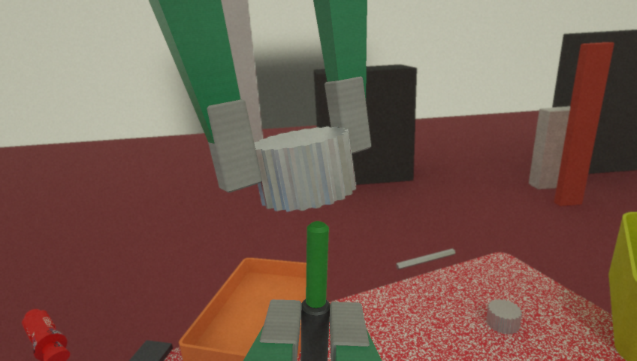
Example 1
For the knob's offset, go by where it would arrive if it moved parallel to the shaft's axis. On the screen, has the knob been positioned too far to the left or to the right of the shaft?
It has been positioned too far to the left.
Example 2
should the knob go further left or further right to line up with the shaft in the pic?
further right
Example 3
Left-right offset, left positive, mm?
2.9 mm
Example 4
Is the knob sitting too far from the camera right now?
Yes
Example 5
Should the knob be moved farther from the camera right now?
No
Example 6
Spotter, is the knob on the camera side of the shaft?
No
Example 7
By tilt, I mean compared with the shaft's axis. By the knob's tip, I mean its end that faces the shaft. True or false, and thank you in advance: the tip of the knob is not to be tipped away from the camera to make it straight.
False
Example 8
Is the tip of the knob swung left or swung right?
It's swung right.
